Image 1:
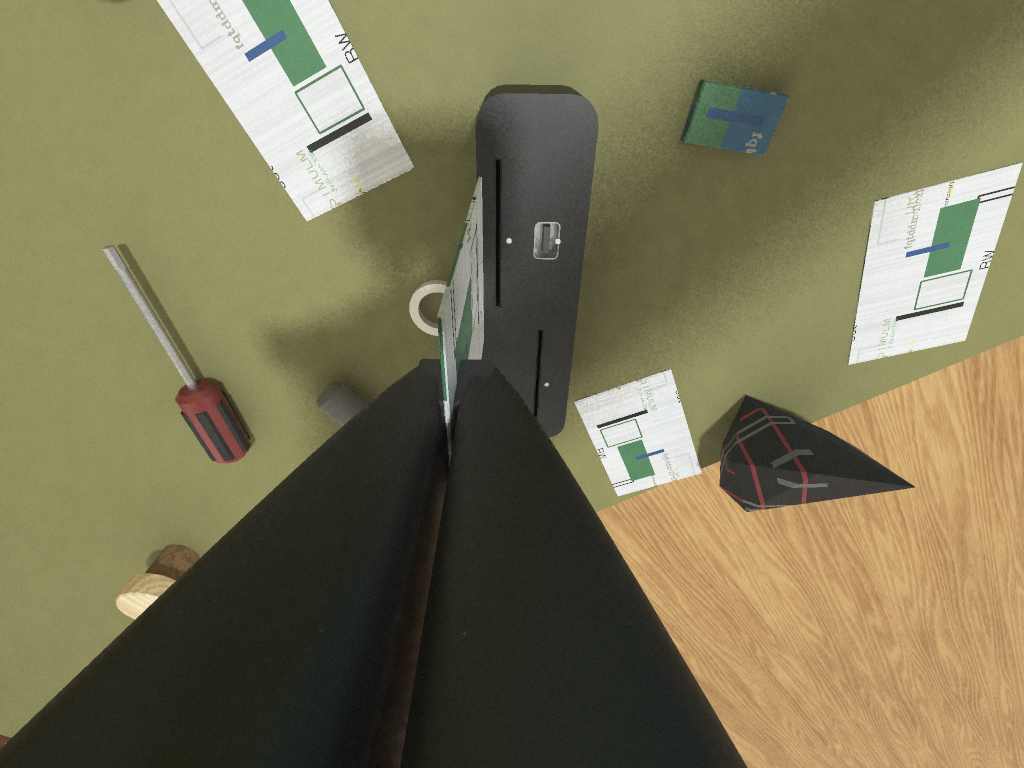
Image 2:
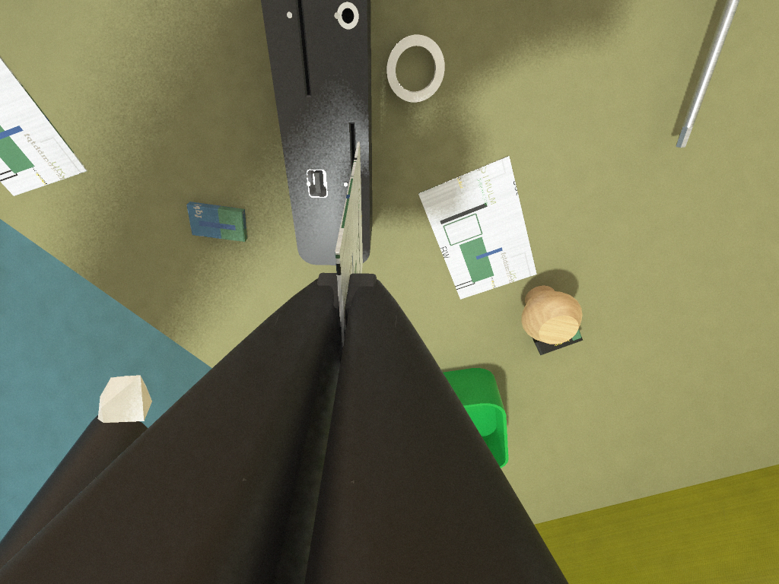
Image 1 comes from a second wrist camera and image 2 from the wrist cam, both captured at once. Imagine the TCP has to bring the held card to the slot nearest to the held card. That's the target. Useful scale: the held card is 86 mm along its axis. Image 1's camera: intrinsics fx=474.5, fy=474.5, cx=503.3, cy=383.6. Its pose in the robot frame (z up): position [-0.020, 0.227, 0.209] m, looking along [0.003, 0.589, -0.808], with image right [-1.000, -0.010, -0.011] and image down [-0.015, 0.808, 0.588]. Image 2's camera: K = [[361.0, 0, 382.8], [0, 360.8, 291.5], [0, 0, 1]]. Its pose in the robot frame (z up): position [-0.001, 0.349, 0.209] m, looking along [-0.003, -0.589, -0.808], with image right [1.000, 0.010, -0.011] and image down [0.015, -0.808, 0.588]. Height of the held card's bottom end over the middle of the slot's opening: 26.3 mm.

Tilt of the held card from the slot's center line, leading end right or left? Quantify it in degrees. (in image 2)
left, 1.0°
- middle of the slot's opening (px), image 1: (497, 240)
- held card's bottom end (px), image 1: (481, 265)
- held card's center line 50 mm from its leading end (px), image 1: (468, 346)
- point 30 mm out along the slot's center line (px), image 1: (495, 272)
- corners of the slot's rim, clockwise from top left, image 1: (496, 163), (500, 163), (499, 304), (496, 304)
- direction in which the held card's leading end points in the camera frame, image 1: [0.03, -0.59, 0.81]
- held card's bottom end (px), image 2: (360, 207)
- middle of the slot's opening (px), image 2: (354, 184)
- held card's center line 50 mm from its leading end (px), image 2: (353, 270)
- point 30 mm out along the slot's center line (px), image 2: (348, 209)
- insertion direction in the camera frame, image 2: [0.01, -0.59, 0.81]
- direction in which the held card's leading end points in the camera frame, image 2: [-0.01, -0.59, 0.81]
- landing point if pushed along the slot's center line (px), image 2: (363, 186)
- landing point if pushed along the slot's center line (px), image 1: (485, 237)
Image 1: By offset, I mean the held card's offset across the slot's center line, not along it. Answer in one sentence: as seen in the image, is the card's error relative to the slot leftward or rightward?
Its error is leftward.
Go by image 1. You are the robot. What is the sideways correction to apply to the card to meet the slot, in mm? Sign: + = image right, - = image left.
+4.7 mm
